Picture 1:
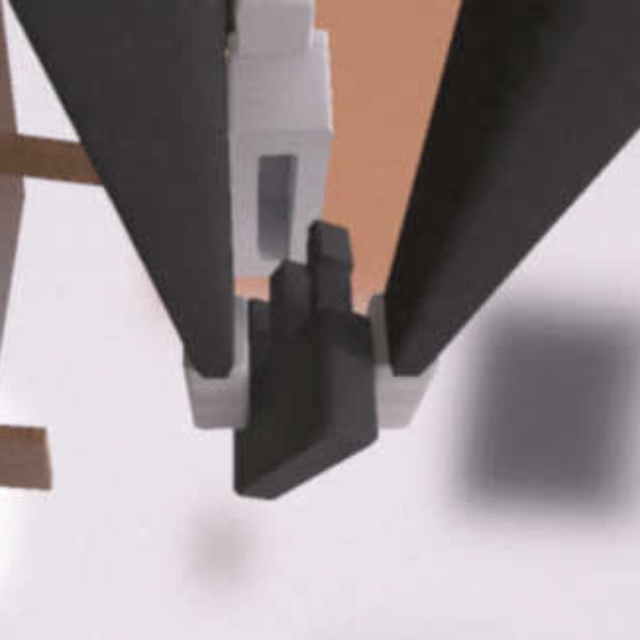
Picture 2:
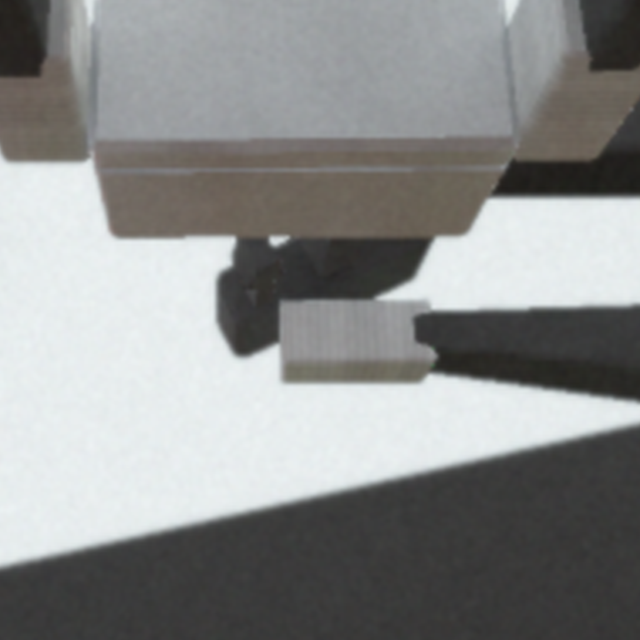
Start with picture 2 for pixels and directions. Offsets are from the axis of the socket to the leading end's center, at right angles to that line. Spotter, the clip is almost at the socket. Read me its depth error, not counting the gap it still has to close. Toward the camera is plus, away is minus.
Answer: -4.2 mm

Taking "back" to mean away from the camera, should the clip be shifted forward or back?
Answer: forward

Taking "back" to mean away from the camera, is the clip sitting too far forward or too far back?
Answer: too far back

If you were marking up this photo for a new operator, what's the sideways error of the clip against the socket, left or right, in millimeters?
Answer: Right, 7.5 mm

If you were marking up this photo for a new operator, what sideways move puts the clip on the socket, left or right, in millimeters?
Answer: Left, 7.5 mm

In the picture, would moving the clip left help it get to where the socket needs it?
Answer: Yes
